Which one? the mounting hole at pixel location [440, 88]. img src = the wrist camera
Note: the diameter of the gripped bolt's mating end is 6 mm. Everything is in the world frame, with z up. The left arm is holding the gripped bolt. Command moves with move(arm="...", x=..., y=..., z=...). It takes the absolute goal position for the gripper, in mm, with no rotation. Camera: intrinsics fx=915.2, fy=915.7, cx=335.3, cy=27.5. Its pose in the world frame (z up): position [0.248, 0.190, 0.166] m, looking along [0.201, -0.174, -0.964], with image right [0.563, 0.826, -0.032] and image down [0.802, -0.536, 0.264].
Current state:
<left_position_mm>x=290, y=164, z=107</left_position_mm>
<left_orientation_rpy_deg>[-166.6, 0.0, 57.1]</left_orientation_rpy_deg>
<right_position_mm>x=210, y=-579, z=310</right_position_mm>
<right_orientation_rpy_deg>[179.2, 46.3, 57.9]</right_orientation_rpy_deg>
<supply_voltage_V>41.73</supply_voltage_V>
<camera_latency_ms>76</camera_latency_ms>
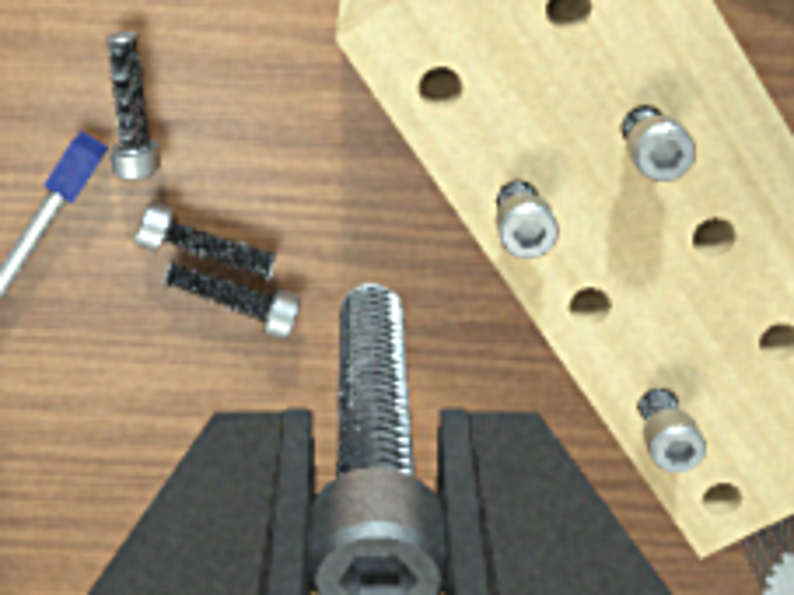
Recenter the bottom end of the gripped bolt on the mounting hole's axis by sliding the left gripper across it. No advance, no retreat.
move(arm="left", x=297, y=173, z=107)
